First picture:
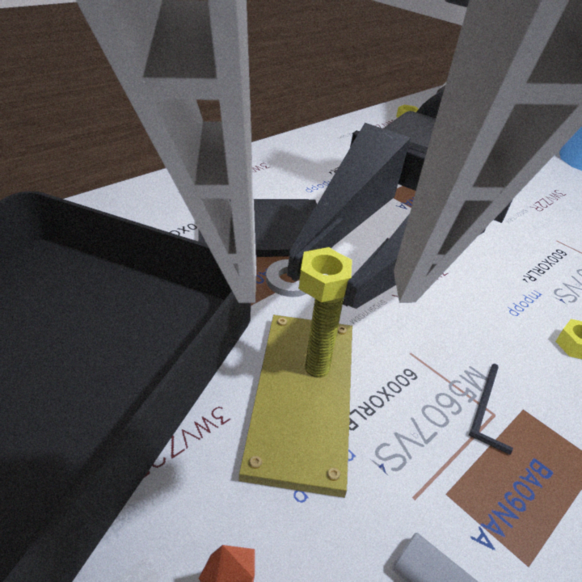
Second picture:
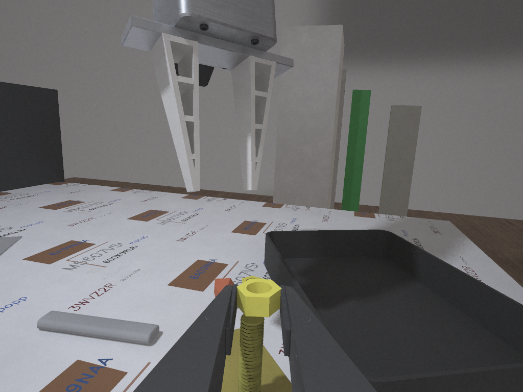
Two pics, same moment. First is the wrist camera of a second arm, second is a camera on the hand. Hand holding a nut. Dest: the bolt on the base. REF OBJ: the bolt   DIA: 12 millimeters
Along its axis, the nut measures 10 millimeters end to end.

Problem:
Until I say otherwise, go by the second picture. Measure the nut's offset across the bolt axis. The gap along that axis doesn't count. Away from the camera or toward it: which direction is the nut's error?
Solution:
Away from the camera.

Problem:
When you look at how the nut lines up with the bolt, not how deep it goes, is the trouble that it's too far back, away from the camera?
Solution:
Yes

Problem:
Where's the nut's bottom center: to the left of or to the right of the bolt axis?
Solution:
Right

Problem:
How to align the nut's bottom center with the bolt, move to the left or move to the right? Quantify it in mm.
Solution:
Left, 3 mm

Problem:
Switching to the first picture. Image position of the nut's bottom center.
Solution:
(323, 284)

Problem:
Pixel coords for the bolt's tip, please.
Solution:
(329, 294)

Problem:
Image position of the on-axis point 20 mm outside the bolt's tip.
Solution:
(336, 255)

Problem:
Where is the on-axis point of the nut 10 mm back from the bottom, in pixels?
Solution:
(327, 265)

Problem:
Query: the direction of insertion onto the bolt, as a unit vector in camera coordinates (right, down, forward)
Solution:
[-0.08, 0.76, 0.64]

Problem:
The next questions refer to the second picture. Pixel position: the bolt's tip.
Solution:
(252, 317)

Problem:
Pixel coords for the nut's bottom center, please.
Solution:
(258, 306)

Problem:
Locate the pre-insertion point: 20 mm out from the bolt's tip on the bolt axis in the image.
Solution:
(254, 279)

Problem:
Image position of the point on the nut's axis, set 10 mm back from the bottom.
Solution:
(259, 287)

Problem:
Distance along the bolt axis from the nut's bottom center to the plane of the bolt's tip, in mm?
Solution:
5 mm

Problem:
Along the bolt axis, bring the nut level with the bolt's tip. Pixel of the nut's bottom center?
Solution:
(258, 315)

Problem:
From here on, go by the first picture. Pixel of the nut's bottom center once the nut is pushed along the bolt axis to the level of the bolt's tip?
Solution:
(321, 293)

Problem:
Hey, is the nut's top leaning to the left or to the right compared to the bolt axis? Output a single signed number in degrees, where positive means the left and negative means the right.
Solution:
-1.7
